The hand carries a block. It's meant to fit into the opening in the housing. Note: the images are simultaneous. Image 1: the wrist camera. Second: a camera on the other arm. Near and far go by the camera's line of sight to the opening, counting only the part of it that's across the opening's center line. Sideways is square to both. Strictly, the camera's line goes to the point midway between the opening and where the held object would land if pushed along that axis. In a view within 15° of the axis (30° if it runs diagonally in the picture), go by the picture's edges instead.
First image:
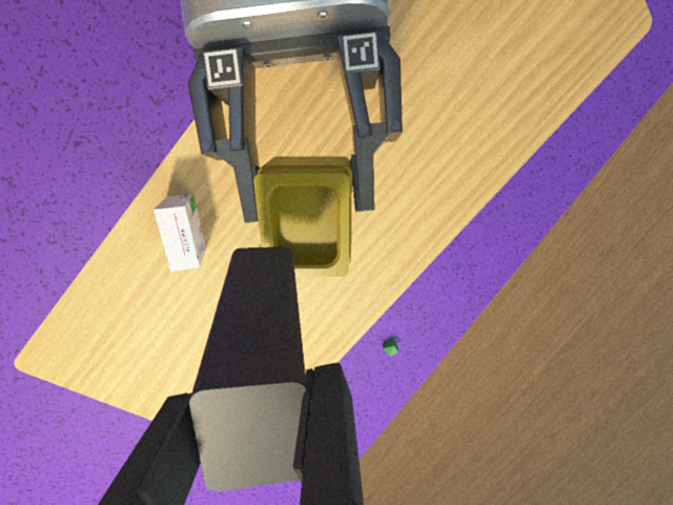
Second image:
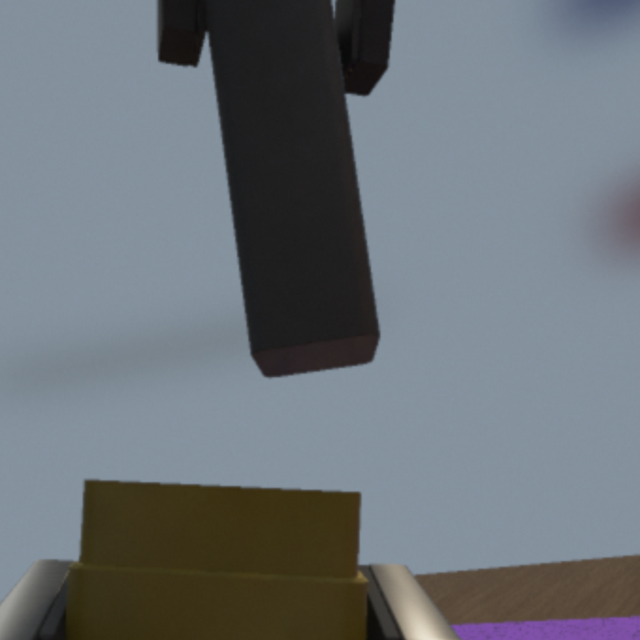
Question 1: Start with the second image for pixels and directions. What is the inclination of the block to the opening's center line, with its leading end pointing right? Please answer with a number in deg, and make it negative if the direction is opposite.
10

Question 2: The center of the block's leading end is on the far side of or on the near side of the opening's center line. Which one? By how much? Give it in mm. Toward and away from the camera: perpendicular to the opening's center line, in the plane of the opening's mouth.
13.9 mm to the far side

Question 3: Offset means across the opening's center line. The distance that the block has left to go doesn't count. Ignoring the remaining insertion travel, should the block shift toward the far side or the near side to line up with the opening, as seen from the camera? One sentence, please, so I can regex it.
It should shift toward the near side.

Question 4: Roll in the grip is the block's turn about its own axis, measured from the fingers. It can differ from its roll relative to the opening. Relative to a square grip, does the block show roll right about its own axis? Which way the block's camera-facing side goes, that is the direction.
No

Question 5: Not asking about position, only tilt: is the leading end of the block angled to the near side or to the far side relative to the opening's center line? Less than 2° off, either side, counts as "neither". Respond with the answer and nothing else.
neither

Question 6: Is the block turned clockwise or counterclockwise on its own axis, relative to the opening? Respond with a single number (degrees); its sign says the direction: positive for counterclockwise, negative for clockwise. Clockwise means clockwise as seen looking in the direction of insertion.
-3

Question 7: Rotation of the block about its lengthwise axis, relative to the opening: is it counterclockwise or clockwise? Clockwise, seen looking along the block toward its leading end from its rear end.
Clockwise
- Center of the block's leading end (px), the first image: (264, 283)
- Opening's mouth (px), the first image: (304, 228)
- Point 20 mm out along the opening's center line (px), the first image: (298, 245)
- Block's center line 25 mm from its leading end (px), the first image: (262, 318)
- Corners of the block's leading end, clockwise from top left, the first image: (231, 247), (293, 246), (294, 314), (237, 317)
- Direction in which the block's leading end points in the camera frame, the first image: [-0.16, -0.41, 0.90]
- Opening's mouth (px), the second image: (233, 487)
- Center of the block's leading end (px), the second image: (316, 358)
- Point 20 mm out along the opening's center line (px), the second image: (239, 379)
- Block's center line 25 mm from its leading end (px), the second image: (300, 238)
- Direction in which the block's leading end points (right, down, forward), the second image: [0.13, 0.99, -0.06]
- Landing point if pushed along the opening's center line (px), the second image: (310, 491)
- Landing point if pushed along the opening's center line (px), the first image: (276, 255)
